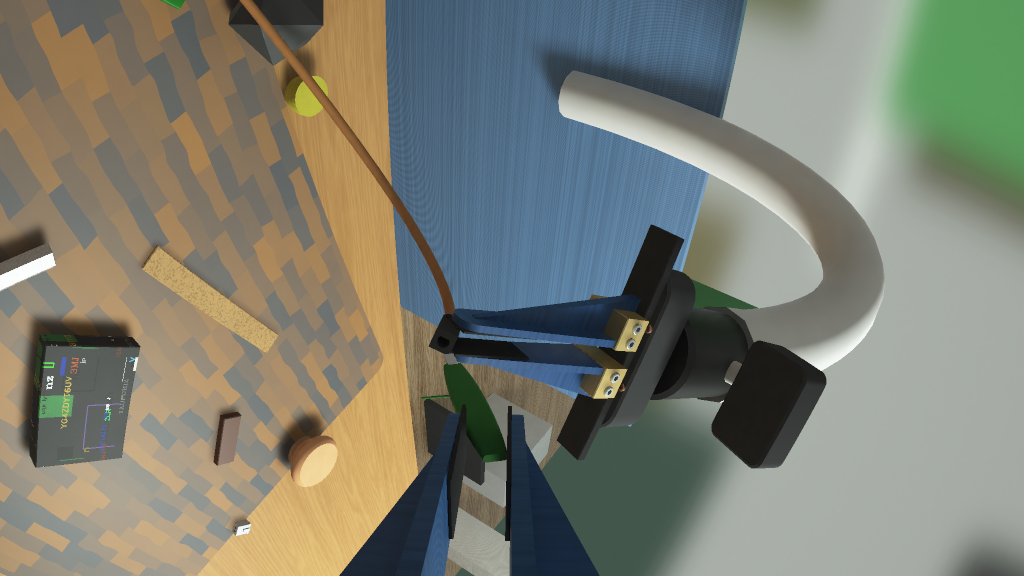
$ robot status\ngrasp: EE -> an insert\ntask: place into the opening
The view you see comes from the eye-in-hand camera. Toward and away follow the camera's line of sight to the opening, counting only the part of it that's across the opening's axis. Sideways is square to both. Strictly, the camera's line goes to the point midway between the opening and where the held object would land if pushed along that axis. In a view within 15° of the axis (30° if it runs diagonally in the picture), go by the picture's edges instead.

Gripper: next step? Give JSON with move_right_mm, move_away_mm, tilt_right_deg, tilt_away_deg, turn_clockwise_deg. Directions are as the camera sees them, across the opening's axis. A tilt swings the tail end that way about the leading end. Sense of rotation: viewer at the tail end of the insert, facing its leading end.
{"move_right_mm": -3.6, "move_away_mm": -1.5, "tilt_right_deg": -17, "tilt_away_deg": -1, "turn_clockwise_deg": 26}
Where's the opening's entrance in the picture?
(443, 341)
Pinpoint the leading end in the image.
(448, 356)
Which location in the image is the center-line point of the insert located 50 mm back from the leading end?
(480, 425)
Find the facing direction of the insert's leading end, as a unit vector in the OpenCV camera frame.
[-0.28, -0.27, 0.92]
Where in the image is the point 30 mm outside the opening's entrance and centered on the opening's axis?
(433, 366)
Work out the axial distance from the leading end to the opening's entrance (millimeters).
10.5 mm
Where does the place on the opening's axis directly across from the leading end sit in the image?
(440, 349)
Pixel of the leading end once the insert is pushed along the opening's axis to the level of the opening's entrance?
(450, 348)
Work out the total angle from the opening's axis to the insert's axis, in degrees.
17 deg
